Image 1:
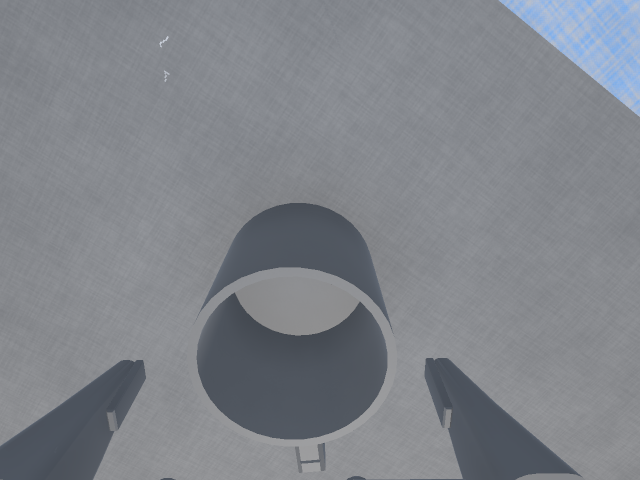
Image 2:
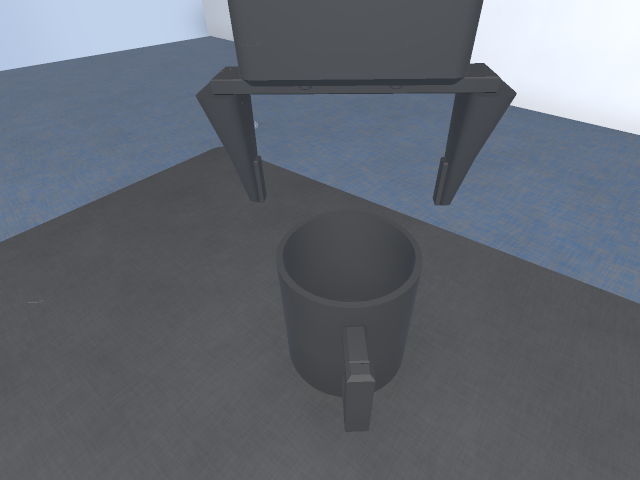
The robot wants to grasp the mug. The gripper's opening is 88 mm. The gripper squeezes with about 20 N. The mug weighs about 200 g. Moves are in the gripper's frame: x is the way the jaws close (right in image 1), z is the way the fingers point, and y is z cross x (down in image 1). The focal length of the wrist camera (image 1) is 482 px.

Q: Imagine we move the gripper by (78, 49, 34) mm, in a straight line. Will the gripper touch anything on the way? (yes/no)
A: yes

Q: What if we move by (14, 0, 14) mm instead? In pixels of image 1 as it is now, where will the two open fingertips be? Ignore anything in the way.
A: (201, 343) and (457, 341)

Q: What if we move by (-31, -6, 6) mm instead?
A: (52, 344) and (326, 342)

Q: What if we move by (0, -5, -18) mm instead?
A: (121, 390) and (439, 388)

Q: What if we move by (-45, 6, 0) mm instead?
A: (7, 386) and (283, 384)

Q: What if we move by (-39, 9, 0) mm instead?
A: (28, 393) and (302, 391)
